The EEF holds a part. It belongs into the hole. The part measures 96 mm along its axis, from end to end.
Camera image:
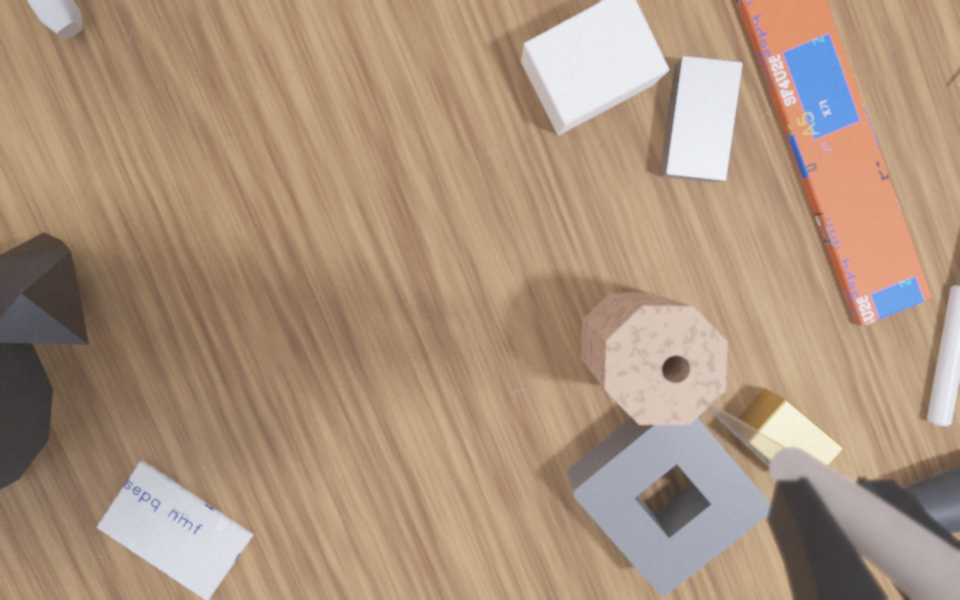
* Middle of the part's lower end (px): (703, 401)
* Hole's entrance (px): (675, 369)
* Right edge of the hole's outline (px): (690, 369)
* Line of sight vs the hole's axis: 19°
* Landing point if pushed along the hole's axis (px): (659, 368)

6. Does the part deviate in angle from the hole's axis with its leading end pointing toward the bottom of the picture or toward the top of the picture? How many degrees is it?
0°
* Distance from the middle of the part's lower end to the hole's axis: 0.5 cm
